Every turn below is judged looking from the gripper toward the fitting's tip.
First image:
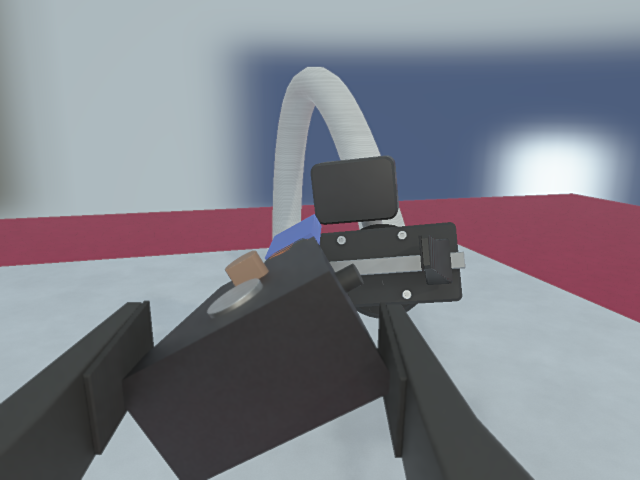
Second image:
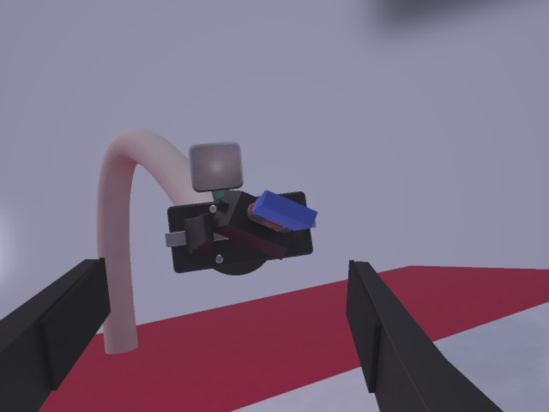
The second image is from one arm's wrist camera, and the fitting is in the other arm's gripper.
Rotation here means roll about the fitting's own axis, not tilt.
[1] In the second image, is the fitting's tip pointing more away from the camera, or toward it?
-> toward

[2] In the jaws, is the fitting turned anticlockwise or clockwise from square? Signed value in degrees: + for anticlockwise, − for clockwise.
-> 30.1

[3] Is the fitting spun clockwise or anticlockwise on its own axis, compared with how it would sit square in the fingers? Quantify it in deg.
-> anticlockwise, 30.1°
